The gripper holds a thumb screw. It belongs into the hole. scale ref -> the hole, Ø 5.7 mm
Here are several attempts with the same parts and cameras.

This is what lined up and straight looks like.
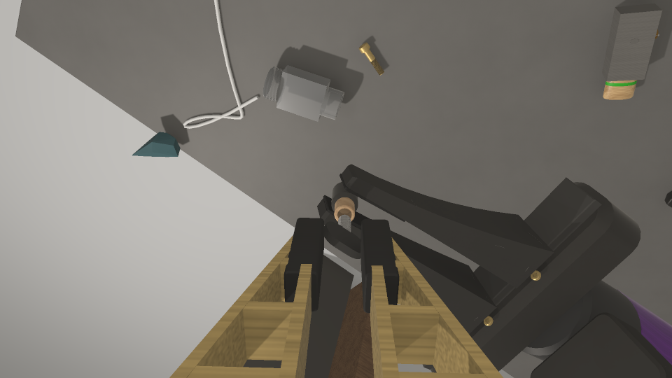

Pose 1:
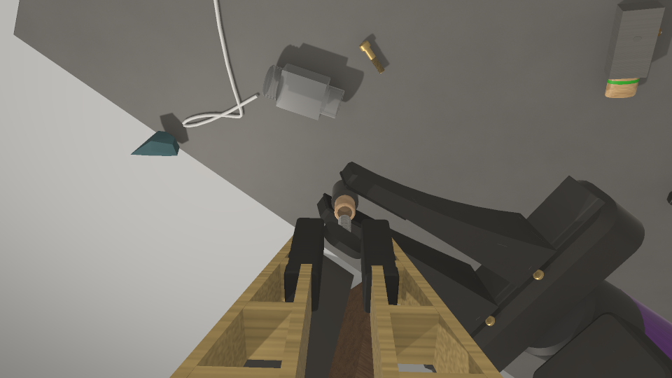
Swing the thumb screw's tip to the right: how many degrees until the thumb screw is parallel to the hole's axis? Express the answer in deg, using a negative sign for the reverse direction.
0

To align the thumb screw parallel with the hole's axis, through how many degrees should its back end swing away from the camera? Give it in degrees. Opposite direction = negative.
0

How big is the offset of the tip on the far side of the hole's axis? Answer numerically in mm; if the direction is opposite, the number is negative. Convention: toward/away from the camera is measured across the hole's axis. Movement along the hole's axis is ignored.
+1.9

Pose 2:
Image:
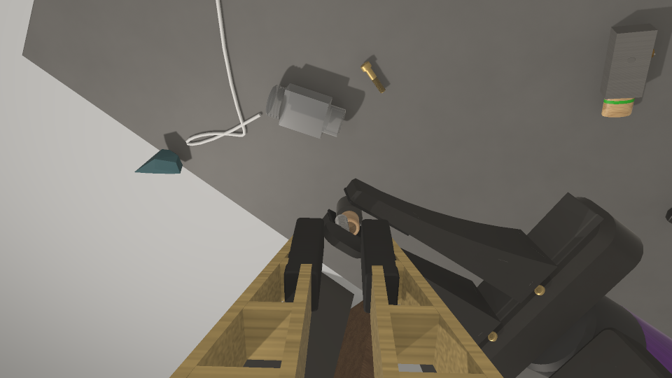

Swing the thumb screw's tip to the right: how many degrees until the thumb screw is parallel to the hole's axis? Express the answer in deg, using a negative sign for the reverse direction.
+4

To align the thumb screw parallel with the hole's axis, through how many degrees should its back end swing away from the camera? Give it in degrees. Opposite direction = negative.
-3

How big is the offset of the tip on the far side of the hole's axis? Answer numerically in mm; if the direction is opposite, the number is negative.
-5.5

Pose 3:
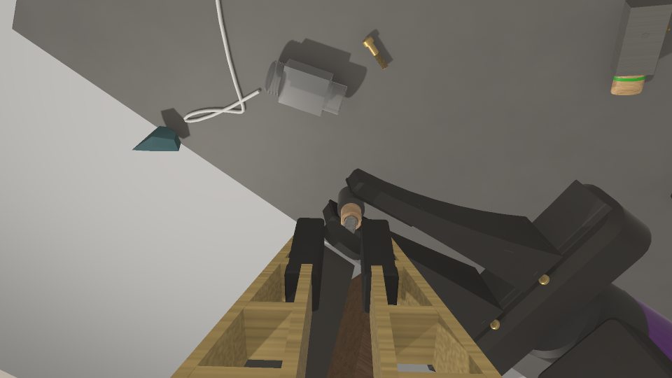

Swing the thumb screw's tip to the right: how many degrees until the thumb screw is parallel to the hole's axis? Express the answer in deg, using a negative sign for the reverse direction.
-9

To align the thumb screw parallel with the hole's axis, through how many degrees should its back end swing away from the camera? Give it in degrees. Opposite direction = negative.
+4

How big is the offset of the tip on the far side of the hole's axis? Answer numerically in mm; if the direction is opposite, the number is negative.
-0.1

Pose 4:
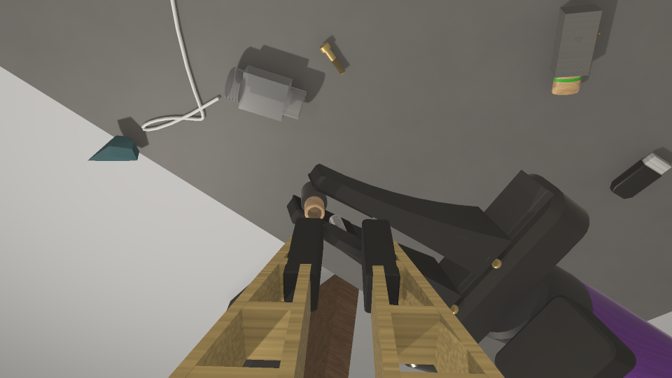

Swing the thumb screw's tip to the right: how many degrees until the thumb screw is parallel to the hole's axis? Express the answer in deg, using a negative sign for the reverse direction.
+7

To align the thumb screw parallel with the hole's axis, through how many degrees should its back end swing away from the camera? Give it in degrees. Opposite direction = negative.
-1

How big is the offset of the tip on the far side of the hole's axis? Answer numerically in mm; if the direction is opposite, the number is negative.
-0.9
